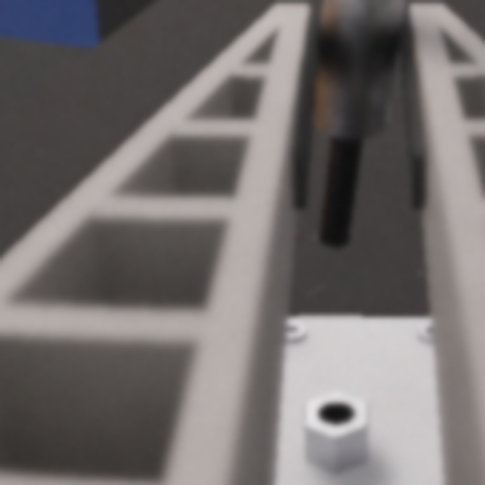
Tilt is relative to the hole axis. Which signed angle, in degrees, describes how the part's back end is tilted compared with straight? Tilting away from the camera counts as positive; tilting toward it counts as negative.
-2°

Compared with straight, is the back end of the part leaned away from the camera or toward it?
Toward the camera

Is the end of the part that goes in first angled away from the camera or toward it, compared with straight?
away

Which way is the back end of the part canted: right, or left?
It's canted right.
